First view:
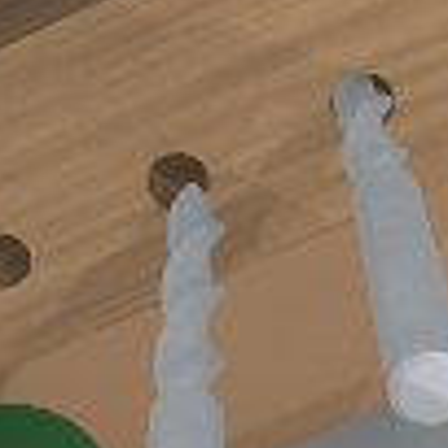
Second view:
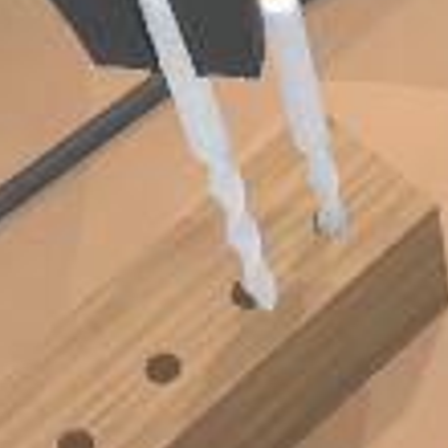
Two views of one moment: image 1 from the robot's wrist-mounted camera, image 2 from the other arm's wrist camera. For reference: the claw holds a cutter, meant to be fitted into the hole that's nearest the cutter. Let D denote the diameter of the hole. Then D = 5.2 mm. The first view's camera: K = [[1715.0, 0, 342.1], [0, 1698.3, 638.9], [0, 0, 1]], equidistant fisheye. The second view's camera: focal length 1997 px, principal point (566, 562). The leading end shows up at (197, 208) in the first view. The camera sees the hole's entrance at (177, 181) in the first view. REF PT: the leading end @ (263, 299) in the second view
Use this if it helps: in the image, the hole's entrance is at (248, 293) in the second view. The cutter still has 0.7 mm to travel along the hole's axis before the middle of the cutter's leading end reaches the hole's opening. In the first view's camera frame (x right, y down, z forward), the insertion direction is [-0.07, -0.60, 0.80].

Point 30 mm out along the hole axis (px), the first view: (169, 346)
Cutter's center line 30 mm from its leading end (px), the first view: (189, 372)
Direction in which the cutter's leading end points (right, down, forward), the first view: [-0.06, -0.59, 0.81]
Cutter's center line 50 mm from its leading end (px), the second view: (188, 81)
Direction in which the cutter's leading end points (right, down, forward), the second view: [0.04, 0.40, 0.92]
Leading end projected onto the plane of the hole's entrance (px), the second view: (263, 301)
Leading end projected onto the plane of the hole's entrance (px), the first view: (197, 204)
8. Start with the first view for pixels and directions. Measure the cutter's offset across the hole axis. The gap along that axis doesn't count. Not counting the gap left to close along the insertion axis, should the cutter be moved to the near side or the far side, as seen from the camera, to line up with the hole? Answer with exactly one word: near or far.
near
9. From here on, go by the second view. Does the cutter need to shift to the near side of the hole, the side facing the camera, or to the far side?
far
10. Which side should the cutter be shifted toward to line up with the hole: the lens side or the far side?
the far side
